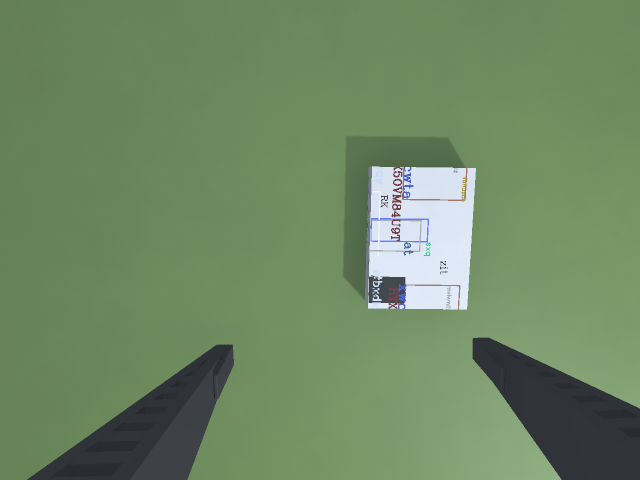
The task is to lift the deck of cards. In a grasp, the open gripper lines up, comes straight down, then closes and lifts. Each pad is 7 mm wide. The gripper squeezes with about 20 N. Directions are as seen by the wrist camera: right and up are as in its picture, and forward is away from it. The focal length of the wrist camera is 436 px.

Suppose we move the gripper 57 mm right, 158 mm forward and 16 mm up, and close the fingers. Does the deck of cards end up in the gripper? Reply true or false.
true
